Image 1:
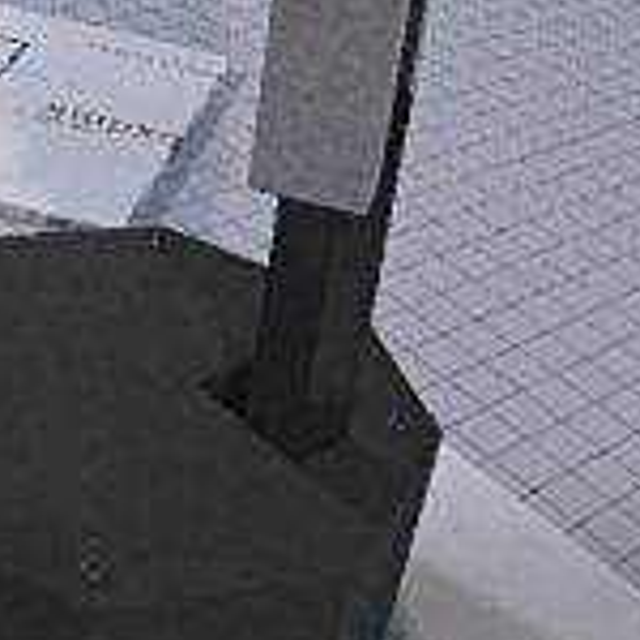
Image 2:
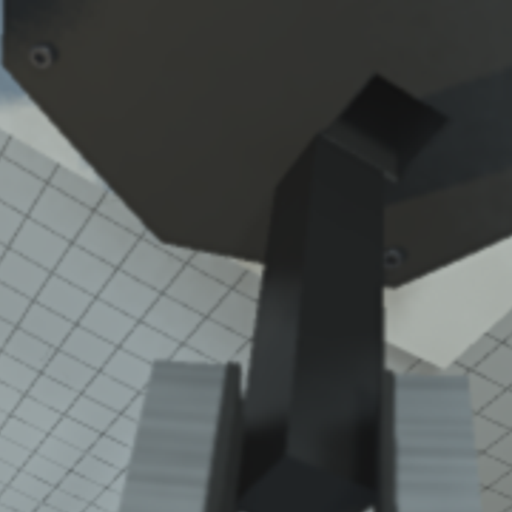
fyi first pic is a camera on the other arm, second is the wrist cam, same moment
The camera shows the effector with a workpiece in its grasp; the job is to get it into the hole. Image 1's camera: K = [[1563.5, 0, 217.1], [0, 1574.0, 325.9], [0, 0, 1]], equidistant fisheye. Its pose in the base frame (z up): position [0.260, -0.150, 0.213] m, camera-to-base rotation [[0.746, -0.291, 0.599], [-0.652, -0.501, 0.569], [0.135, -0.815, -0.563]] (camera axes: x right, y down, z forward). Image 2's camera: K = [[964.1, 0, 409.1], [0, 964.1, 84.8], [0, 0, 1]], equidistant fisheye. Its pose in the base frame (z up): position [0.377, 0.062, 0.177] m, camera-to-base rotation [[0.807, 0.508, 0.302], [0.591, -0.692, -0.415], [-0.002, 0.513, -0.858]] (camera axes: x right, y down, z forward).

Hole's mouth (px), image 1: (253, 390)
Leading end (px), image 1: (296, 432)
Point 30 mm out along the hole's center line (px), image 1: (281, 242)
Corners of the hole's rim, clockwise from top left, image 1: (198, 381), (256, 357), (309, 398), (251, 425)
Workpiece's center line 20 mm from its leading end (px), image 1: (313, 332)
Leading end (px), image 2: (329, 178)
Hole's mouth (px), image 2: (386, 129)
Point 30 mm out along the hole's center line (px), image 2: (381, 257)
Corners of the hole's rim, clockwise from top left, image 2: (375, 75), (449, 121), (396, 179), (324, 137)
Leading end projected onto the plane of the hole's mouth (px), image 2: (329, 177)
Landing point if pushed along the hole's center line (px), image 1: (296, 434)
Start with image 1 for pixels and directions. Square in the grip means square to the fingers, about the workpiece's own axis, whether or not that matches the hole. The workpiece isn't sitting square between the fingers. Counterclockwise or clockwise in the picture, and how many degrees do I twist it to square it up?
Counterclockwise, 31.2°
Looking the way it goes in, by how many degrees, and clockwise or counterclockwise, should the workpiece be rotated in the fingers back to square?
It should be rotated 31.2° counterclockwise back to square.
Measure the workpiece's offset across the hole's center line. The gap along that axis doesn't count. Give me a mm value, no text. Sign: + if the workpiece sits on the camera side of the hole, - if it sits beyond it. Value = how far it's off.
9.9
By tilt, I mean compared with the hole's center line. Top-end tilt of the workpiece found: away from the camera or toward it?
The top end is tilted 1.7° away from the camera.
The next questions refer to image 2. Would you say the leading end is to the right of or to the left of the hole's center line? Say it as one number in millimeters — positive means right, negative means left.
-8.3
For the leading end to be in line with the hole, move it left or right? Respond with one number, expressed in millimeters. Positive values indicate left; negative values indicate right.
-8.3
